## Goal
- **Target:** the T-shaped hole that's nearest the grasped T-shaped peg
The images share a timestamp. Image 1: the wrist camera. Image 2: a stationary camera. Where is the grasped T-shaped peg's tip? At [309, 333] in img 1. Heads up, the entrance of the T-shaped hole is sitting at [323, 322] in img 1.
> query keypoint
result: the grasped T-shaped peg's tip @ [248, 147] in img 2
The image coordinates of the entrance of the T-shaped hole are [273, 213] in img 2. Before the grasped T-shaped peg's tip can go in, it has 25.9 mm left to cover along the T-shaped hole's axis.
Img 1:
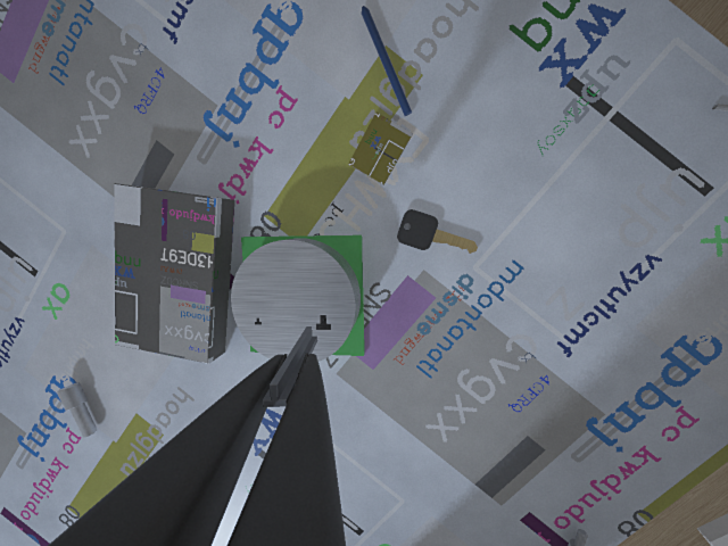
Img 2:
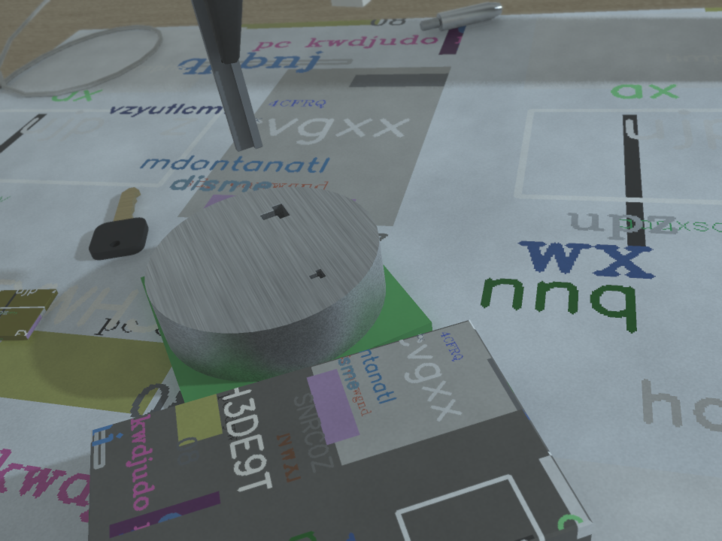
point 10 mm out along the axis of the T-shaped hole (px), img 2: [267, 187]
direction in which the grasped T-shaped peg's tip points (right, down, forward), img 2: [0.18, 0.82, 0.54]
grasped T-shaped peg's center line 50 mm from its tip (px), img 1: [282, 382]
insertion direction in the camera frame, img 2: [0.12, 0.77, 0.63]
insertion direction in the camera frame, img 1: [0.13, -0.17, 0.98]
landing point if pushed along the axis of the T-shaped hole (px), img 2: [266, 215]
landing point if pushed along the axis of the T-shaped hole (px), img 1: [323, 318]

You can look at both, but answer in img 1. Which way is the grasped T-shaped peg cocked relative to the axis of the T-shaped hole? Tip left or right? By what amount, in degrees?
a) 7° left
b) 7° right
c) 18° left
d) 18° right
a

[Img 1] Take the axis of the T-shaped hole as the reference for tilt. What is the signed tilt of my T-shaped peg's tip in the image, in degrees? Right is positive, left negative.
-7°

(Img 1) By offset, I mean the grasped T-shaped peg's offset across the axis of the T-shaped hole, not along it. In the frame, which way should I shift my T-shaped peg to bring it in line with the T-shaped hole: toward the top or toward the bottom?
bottom

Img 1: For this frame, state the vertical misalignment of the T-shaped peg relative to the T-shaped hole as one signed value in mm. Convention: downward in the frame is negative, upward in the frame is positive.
+2.7 mm

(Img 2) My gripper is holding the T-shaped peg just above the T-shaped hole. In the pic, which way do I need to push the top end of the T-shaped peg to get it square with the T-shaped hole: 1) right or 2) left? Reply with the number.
1

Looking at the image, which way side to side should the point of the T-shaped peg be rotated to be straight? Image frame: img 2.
Left

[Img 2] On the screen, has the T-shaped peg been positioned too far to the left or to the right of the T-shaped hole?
It has been positioned too far to the left.
